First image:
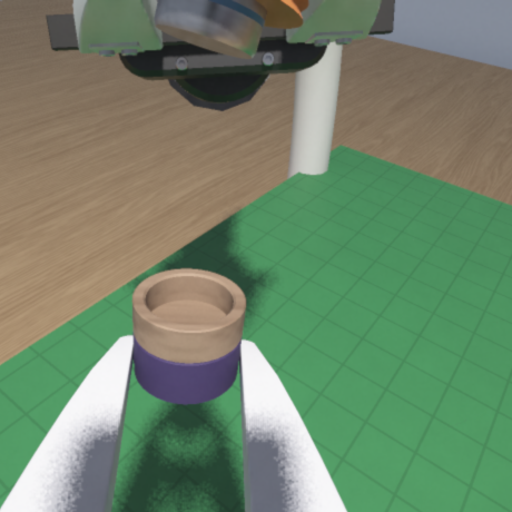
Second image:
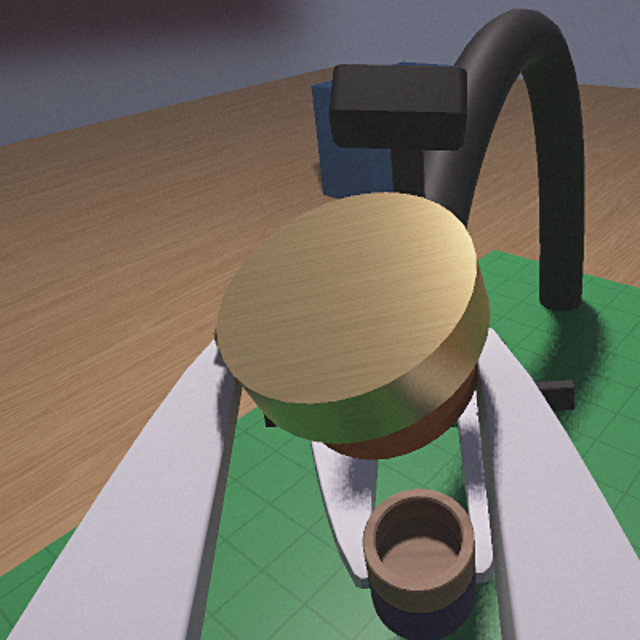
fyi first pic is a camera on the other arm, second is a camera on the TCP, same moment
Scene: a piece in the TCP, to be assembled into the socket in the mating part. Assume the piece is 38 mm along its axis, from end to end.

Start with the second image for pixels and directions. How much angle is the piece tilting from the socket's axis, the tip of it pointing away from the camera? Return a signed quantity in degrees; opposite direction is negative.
+10

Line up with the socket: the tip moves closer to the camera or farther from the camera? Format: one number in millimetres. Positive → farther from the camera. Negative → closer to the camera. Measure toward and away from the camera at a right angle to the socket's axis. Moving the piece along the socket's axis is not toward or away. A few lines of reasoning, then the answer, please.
The second image: tip at [400, 396], socket at [418, 536]
The first image: tip at [204, 42], socket at [190, 296]
Let g be the gap along the axis, d the offset away from the second image's camera, and s the offset to the right in the second image
s ≈ -0.8 mm
In the second image it looks 28.5 mm out along the axis: 0.55 g + 0.84 d = 28.5
In the first image it looks 56.6 mm out along the axis: 0.83 g - 0.55 d - 0.04 s = 56.6
Solving: g = 63.2 mm, d = -7.5 mm
Answer: +7.5

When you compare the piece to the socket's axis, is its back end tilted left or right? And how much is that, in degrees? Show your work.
Tip at [400, 396]
30 mm back along its center line: [357, 312]
If it were straight, that would be at [389, 288]
The difference has a component of 33.5 px left
At about 5.13 px/mm, that's 33.5 / 5.13 = 6.5 mm
Its back end leans asin(6.5 / 30) = 13° that way, so its tip points right
Answer: left, 13°
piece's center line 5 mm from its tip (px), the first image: [210, 18]
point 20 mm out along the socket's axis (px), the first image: [193, 232]
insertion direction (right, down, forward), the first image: [-0.09, 0.85, 0.52]
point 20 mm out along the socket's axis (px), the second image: [413, 491]
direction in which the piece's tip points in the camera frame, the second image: [0.28, 0.70, 0.66]
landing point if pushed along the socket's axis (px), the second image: [417, 560]
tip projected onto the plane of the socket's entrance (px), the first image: [191, 283]

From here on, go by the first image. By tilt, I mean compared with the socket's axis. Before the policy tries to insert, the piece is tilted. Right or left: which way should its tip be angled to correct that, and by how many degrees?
Right, 12 degrees

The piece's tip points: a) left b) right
a
